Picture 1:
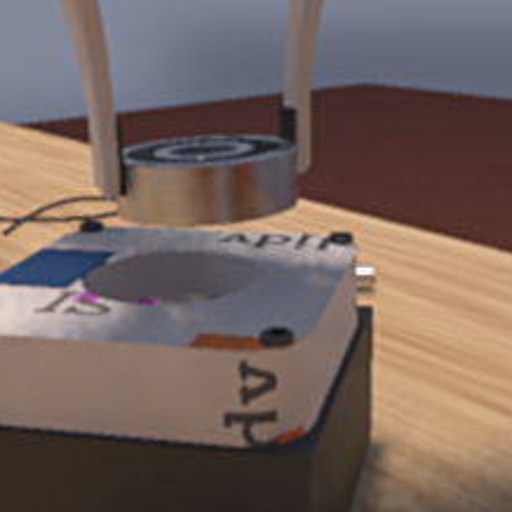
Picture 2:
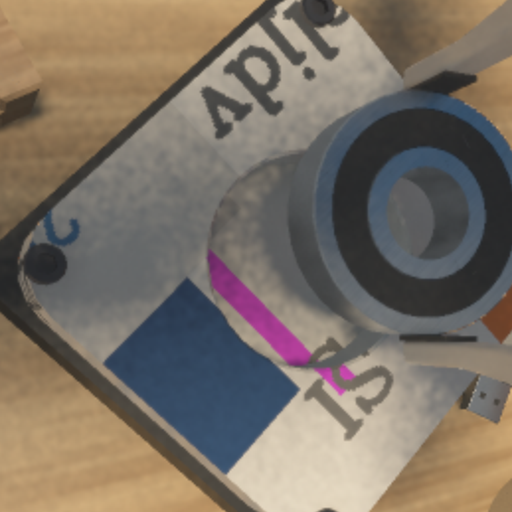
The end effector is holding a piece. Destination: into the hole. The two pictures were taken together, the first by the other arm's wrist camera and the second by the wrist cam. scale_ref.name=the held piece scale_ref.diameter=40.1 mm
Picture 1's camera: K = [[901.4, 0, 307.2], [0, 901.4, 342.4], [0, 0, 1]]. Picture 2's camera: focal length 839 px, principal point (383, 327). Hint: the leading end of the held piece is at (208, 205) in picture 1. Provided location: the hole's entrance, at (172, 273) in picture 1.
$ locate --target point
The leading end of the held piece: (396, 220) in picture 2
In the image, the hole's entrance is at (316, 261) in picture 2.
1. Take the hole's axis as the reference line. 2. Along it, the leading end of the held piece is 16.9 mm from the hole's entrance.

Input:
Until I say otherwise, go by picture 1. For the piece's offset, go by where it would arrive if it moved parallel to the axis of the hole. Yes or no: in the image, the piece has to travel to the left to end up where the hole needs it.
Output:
Yes

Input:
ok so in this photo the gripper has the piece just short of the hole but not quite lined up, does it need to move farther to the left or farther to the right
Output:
farther to the left

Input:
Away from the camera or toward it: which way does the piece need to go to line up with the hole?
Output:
away
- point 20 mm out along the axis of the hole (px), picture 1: (165, 188)
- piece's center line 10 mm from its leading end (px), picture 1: (204, 160)
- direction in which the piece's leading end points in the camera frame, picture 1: [0.05, 0.93, 0.36]
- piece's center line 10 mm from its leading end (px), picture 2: (422, 214)
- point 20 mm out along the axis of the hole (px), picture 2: (362, 253)
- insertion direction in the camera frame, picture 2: [-0.46, -0.01, 0.89]
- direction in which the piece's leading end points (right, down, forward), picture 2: [-0.42, -0.03, 0.91]
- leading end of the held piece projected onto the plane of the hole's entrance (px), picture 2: (354, 229)
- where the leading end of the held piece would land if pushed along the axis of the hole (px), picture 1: (212, 277)
